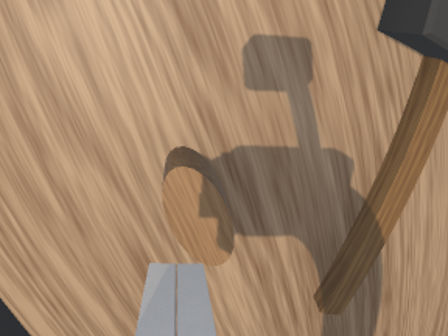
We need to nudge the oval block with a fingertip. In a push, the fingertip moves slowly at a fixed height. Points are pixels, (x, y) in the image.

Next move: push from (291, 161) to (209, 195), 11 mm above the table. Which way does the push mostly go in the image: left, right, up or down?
left

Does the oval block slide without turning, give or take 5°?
Yes
